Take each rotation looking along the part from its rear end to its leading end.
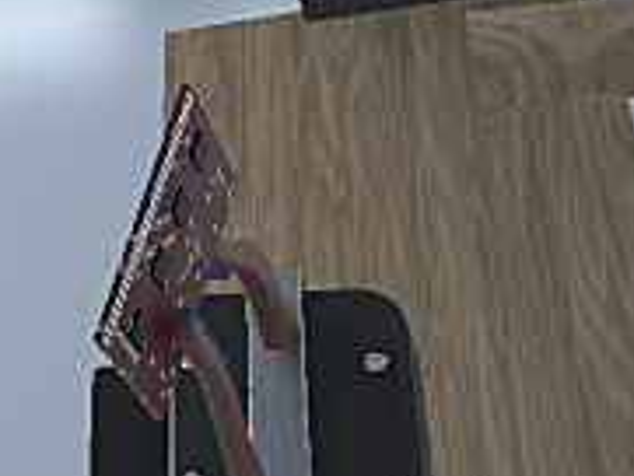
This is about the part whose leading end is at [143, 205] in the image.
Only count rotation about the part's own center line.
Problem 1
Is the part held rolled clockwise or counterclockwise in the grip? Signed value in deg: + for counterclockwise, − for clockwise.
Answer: 15
